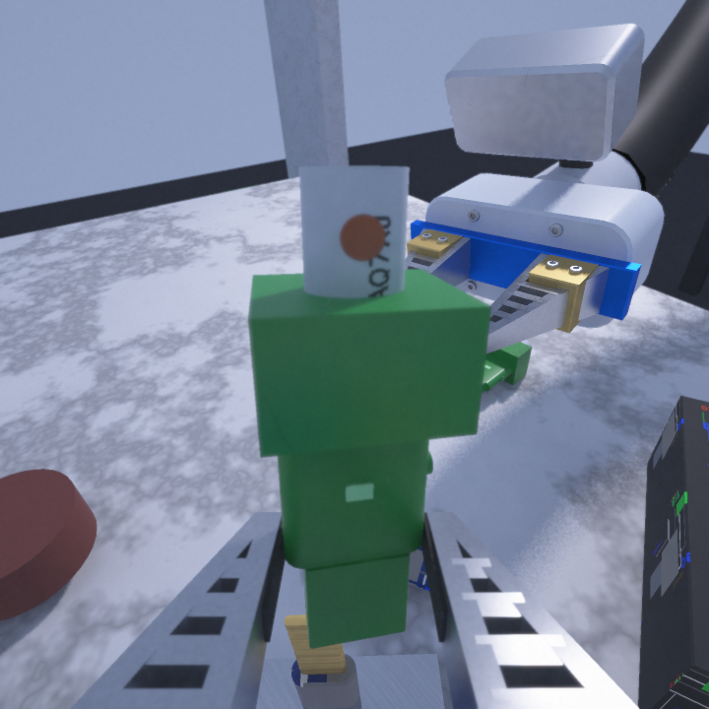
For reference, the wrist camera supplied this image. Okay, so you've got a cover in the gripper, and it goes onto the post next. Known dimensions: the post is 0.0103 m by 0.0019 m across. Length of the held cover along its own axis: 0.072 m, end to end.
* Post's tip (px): x=310, y=619
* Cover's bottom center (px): x=354, y=620
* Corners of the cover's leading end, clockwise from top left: x=305, y=608, x=393, y=593, x=406, y=632, x=309, y=650
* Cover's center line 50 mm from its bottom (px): x=354, y=345
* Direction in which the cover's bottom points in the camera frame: [0.00, 0.93, 0.36]
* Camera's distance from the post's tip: 9.9 cm
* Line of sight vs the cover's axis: 38.2°
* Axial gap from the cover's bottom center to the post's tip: 8.8 mm
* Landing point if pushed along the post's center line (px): x=357, y=641
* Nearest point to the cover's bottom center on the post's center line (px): x=305, y=597
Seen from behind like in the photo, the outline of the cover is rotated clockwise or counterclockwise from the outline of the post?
counterclockwise
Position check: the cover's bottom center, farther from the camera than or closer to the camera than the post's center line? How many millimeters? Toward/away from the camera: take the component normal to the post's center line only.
Closer, 6.1 mm
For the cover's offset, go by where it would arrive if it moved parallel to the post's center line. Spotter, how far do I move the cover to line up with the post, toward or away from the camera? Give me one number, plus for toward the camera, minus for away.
-6.1 mm
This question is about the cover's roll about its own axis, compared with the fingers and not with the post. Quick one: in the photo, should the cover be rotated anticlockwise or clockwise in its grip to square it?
It should be rotated clockwise in its grip.
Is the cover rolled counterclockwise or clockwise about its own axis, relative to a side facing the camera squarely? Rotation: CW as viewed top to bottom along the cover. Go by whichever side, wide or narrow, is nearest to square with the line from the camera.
Counterclockwise
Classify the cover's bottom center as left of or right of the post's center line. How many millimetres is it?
Right, 7.7 mm
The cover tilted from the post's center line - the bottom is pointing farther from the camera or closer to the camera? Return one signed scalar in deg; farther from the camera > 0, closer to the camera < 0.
-13.9
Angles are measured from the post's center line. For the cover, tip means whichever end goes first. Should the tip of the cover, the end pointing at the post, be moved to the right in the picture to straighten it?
Yes
